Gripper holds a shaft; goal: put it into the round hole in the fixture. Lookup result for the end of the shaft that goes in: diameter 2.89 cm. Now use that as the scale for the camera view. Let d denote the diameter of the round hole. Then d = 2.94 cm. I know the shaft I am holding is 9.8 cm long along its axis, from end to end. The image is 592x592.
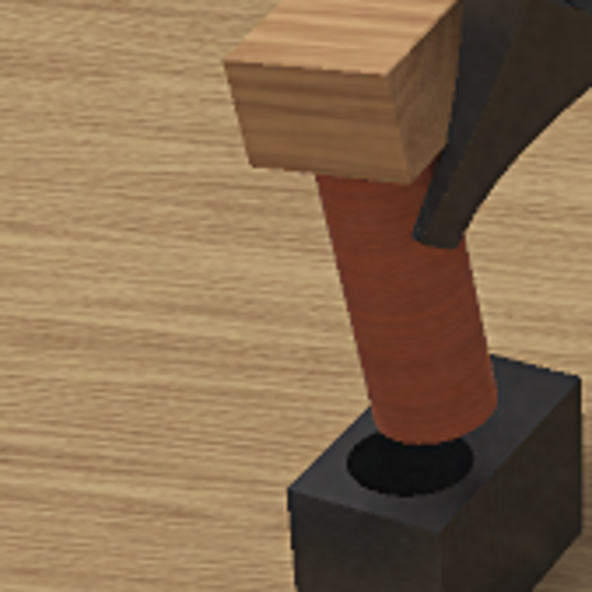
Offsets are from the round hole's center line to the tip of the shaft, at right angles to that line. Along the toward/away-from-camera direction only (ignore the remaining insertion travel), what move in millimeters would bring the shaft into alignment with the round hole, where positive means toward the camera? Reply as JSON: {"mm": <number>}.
{"mm": 2.8}
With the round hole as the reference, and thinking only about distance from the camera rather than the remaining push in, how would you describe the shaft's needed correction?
Closer to the camera
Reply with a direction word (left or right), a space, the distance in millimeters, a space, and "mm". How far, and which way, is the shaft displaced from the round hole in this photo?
right 6.4 mm
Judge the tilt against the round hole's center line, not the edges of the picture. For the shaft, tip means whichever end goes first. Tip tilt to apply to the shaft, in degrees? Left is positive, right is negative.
+8°
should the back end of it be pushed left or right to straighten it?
right
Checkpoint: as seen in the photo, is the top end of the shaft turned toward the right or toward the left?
left
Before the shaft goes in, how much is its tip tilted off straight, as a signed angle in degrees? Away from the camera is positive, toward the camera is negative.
+2°
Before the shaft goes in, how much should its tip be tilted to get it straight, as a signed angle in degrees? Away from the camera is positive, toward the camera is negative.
-2°
